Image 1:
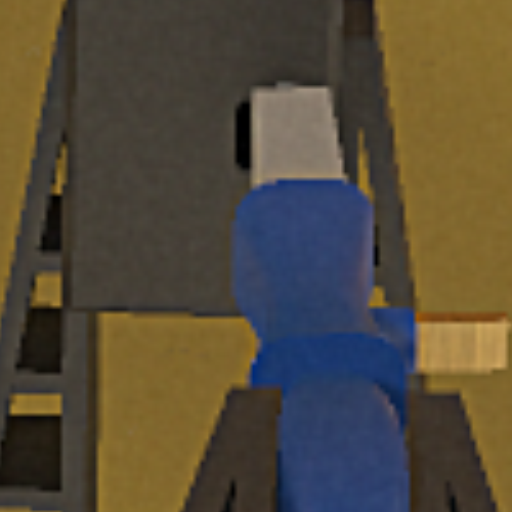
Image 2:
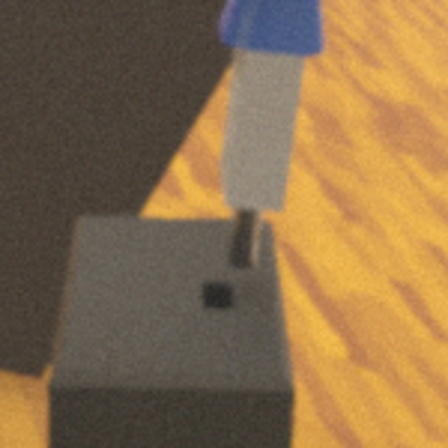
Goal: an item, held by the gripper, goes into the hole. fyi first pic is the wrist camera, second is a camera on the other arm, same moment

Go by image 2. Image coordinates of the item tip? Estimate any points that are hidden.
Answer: (240, 257)
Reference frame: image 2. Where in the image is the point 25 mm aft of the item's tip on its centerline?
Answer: (270, 38)
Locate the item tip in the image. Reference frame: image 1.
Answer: (283, 113)
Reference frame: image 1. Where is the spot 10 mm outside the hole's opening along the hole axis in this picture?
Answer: (248, 189)
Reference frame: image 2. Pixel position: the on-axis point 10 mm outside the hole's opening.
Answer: (220, 208)
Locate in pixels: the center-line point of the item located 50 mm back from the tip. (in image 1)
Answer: (329, 432)
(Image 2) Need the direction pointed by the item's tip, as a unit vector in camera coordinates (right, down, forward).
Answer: [-0.11, 0.95, 0.29]
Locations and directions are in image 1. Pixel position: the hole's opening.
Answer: (254, 137)
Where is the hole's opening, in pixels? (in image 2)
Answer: (217, 294)
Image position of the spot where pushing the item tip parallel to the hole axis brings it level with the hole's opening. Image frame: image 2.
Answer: (240, 280)
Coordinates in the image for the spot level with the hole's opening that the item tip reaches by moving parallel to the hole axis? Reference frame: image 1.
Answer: (284, 100)
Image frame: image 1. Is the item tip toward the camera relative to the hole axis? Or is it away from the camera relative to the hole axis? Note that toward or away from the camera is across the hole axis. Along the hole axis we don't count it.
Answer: toward
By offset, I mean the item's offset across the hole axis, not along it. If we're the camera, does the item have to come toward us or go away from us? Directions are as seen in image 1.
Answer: away from us
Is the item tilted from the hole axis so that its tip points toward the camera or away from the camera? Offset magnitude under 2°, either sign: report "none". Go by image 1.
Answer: none
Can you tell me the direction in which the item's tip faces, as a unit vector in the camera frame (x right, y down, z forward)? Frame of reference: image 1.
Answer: [-0.09, -0.24, 0.97]
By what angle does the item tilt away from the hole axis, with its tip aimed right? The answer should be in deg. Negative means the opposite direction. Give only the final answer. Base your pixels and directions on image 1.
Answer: -5.4
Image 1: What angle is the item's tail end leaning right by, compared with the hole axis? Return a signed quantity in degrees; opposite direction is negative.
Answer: 5.4
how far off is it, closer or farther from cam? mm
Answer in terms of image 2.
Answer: farther, 3.7 mm
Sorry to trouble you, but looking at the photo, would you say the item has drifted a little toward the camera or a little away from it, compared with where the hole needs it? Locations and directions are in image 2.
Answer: away
